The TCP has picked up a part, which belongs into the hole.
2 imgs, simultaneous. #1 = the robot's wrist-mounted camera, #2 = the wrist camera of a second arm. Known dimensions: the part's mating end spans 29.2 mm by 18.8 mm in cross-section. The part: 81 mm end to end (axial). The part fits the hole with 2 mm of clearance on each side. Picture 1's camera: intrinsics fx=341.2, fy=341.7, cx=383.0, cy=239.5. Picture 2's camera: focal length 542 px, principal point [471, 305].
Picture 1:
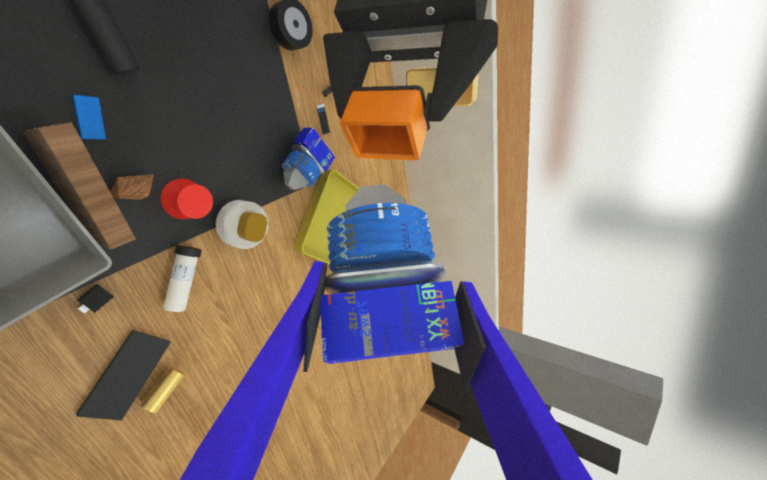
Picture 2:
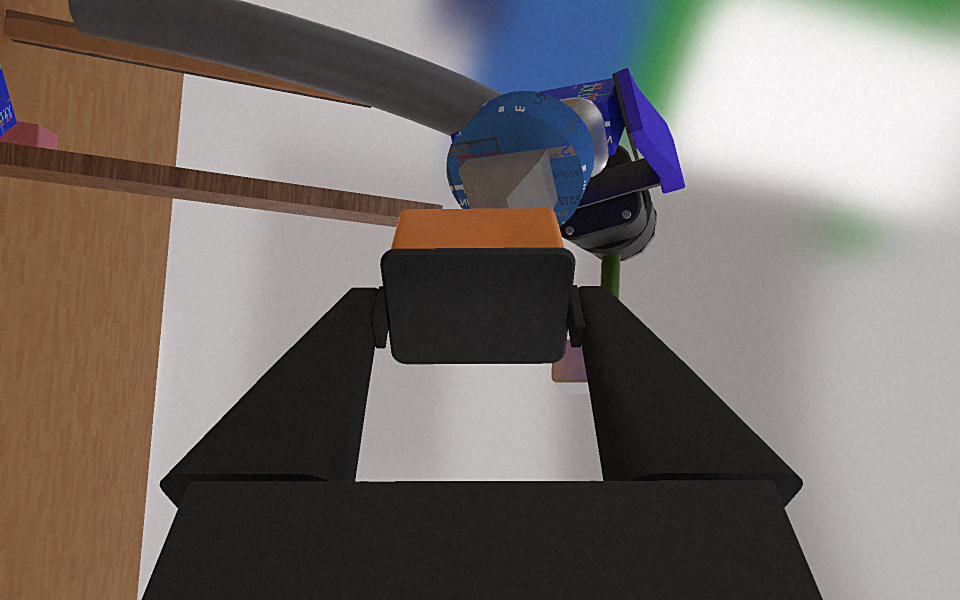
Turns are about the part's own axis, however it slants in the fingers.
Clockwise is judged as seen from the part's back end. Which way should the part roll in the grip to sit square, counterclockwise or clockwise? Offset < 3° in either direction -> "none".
Clockwise
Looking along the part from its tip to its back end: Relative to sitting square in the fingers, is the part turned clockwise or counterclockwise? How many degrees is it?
Clockwise, 7°
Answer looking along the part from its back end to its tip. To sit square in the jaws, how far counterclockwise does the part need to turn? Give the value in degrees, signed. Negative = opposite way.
-7
